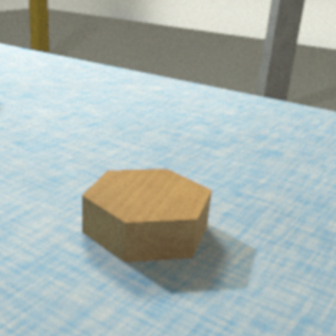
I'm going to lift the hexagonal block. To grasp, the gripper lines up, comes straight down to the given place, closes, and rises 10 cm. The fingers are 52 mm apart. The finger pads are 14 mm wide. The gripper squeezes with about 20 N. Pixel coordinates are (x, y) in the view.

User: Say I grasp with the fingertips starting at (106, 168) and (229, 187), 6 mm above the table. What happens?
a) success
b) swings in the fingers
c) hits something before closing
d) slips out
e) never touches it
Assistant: e
